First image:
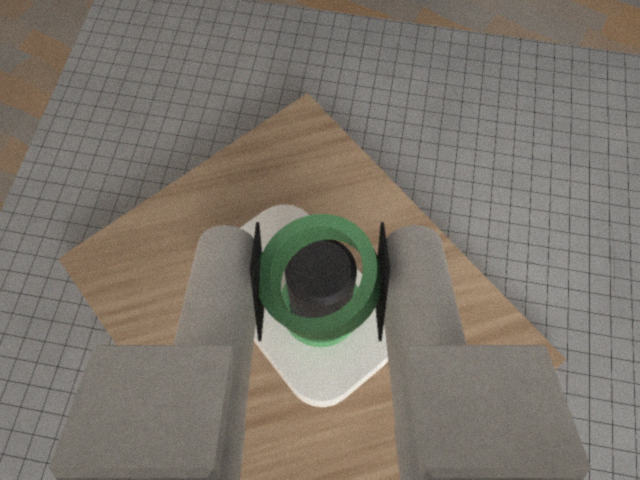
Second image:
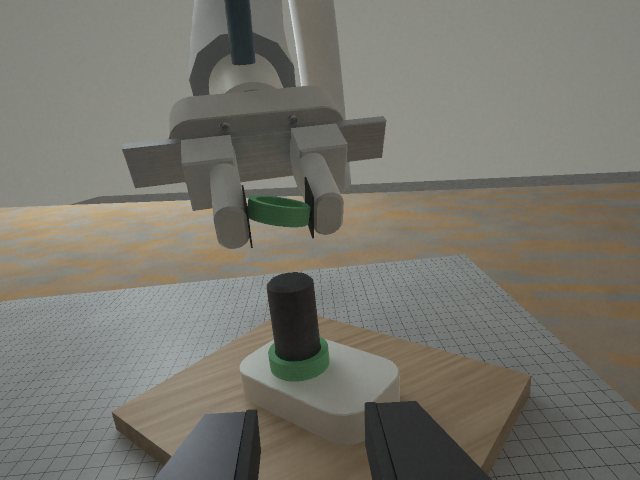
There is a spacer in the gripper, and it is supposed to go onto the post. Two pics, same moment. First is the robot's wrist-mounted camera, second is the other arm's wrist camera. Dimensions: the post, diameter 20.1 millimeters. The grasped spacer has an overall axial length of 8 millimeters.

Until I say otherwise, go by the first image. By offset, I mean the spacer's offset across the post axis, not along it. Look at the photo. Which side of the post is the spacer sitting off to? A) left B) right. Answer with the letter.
B
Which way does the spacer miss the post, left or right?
right
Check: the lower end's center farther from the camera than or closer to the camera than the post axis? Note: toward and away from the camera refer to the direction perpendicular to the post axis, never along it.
Closer
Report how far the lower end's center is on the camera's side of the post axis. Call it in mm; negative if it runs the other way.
11.5
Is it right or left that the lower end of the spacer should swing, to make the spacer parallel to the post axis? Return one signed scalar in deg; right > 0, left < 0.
-15
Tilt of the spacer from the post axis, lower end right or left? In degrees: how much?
Right, 15°
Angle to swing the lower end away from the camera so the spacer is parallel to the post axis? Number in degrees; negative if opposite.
0
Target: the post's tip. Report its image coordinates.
(320, 268)
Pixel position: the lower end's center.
(324, 281)
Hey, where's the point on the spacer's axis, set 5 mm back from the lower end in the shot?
(318, 275)
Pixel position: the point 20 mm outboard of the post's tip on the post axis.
(320, 240)
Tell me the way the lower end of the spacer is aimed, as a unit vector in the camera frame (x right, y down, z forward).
[0.26, 0.36, 0.90]
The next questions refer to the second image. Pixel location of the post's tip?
(289, 279)
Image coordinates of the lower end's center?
(277, 219)
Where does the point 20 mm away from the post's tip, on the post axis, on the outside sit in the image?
(283, 234)
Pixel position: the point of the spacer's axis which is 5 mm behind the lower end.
(279, 208)
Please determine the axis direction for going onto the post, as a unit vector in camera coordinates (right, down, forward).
[0.10, 0.95, 0.29]
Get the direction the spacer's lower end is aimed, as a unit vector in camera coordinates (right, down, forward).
[-0.16, 0.96, 0.24]
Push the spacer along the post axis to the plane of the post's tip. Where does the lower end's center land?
(284, 270)
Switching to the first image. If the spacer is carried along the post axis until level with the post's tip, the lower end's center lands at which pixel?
(323, 309)
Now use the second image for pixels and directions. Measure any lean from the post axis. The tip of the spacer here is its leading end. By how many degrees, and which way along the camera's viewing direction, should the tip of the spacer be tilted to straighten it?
2° away from the camera
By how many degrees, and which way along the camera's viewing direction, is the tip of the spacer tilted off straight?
2° toward the camera
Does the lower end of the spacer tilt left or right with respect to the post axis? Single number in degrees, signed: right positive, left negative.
-15
